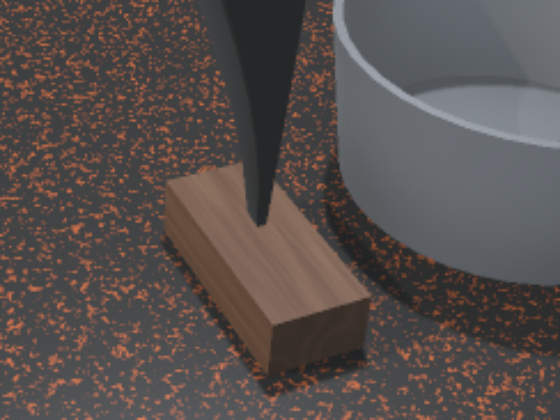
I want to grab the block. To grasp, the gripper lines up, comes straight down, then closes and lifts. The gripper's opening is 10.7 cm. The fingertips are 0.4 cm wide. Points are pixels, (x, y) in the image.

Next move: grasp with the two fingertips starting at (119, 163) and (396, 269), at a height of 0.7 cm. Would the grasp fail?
Yes
